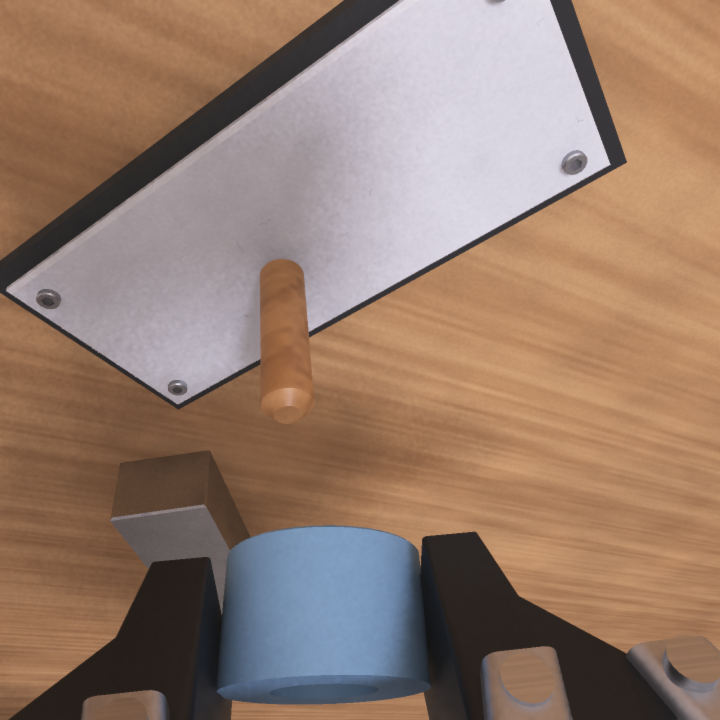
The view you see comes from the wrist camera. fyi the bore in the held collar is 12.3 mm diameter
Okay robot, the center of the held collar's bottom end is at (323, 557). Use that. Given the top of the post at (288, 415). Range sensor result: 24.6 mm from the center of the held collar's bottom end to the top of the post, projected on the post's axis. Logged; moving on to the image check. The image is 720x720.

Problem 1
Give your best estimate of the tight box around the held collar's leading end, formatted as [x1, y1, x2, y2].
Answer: [227, 524, 418, 584]

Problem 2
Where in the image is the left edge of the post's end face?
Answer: (273, 416)

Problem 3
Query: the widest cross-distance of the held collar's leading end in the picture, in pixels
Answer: 191 px

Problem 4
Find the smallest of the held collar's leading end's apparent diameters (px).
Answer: 60 px

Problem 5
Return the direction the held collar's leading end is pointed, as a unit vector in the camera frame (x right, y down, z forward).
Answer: [-0.03, -0.82, 0.56]

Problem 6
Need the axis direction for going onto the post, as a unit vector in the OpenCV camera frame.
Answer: [-0.11, -0.73, 0.67]

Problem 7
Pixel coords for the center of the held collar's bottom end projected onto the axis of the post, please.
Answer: (295, 566)

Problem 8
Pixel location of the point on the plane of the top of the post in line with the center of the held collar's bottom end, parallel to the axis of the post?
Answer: (312, 407)

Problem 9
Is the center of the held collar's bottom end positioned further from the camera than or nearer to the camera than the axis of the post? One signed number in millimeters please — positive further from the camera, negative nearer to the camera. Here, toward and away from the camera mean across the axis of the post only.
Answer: -2

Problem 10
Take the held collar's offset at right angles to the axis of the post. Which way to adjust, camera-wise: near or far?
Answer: Far.

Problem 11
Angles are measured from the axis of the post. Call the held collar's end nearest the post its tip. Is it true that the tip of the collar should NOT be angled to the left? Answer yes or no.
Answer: no

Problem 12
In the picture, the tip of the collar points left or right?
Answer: right

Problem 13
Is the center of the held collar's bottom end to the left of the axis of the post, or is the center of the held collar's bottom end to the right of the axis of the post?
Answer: Right

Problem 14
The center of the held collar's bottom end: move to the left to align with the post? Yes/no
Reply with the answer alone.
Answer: Yes

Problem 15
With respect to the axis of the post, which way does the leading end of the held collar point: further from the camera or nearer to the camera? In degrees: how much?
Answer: Nearer, 8.2°
